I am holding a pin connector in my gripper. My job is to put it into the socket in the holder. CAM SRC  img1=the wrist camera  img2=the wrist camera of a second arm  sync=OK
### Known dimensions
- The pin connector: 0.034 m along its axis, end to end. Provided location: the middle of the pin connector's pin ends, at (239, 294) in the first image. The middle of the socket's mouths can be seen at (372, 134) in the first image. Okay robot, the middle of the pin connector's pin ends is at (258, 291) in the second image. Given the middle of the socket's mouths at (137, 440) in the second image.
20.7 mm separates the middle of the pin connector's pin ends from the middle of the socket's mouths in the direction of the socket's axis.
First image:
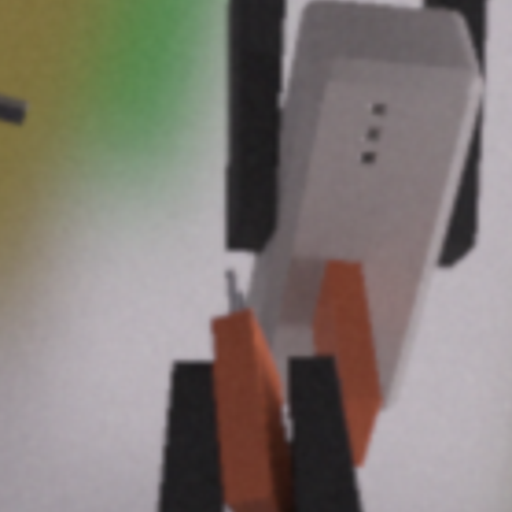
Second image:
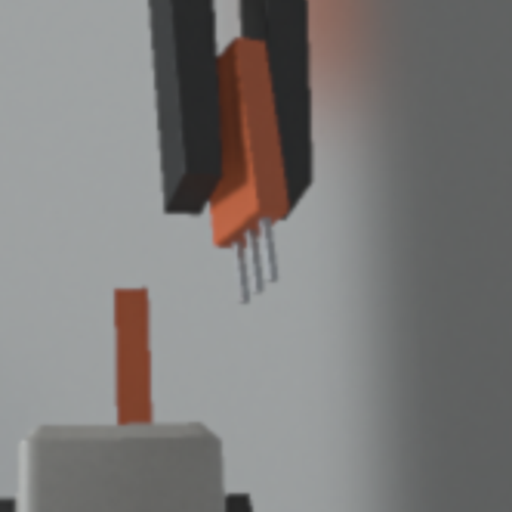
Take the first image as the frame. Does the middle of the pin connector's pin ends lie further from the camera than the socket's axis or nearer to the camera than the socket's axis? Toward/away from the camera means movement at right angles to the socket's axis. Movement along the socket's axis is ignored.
further

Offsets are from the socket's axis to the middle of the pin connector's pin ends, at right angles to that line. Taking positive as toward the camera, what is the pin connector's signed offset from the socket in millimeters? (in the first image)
-5 mm

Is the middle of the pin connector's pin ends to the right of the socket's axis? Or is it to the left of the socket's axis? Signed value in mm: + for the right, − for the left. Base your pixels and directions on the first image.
-17

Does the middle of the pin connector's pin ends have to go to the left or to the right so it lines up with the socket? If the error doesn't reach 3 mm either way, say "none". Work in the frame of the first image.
right

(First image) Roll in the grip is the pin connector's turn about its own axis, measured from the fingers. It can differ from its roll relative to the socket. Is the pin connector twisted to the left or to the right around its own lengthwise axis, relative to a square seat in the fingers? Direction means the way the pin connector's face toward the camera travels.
left

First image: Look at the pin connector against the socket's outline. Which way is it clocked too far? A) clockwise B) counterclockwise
B

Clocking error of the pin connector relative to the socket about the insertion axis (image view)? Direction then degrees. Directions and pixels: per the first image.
CCW 25 deg

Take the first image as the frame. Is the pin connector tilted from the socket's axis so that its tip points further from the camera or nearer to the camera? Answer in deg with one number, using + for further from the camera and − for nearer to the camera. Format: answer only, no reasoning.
-3

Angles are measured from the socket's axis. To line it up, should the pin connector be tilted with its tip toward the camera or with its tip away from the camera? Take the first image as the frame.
Tilt it 3° with its tip away from the camera.

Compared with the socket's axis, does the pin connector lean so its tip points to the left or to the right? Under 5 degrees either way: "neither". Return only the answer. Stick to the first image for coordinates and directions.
neither

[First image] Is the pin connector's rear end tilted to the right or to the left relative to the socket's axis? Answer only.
right

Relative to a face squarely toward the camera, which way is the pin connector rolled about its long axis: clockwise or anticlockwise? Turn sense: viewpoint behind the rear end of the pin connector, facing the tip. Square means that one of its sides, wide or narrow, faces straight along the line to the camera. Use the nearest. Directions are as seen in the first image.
anticlockwise
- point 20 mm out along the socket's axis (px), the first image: (391, 239)
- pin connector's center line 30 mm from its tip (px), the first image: (262, 502)
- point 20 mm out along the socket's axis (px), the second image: (132, 273)
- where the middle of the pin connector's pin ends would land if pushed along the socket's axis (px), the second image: (269, 454)
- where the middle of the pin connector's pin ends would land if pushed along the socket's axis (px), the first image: (234, 183)

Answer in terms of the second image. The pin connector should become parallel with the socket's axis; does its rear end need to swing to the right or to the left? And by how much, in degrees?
right, 3 degrees

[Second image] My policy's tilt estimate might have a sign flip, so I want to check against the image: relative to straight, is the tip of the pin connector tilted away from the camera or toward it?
The tip is tilted toward the camera.

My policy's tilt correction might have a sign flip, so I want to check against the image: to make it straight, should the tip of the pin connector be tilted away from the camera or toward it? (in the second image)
The tip should be tilted away from the camera.
